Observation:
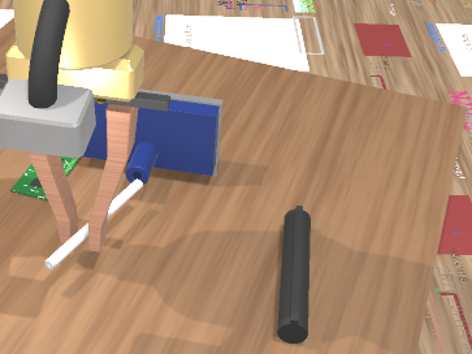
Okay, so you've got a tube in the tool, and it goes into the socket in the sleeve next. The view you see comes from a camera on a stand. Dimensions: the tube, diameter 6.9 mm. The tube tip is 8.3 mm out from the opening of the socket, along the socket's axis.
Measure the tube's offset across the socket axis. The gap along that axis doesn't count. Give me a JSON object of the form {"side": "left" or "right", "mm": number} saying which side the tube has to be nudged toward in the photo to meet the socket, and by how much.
{"side": "left", "mm": 3.1}
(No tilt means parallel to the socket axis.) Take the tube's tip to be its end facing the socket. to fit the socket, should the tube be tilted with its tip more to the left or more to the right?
left
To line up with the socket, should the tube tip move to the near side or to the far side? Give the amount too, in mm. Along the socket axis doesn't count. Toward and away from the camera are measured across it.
1.7 mm to the far side
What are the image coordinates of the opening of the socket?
(136, 176)
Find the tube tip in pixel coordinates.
(138, 183)
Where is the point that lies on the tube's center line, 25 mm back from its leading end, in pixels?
(117, 202)
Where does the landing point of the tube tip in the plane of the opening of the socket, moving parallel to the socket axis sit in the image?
(141, 176)
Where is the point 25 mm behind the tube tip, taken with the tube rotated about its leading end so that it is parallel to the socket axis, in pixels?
(129, 206)
